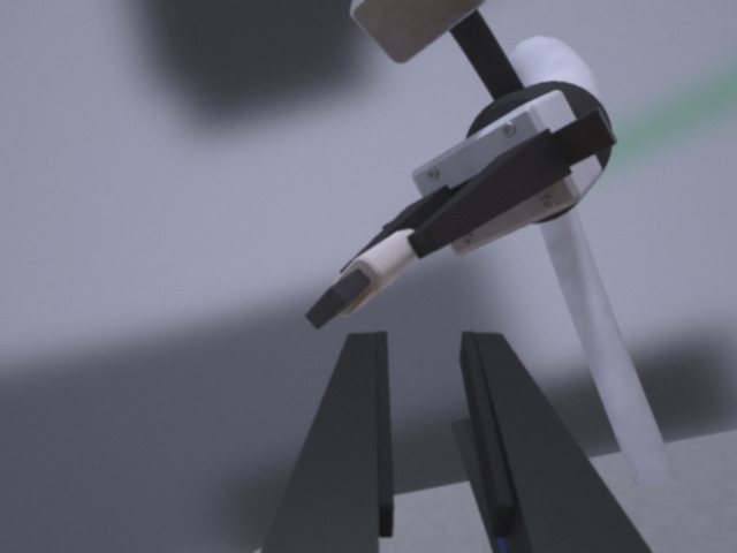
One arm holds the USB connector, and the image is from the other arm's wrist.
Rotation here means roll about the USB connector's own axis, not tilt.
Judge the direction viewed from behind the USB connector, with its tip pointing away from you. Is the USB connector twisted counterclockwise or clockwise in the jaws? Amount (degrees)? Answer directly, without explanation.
16° clockwise
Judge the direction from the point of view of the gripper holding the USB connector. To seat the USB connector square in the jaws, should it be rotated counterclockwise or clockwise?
Counterclockwise
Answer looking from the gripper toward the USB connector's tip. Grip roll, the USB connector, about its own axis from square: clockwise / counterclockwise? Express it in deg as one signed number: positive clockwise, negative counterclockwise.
+16
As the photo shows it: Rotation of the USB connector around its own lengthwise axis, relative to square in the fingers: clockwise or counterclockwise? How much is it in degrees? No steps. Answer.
16° counterclockwise
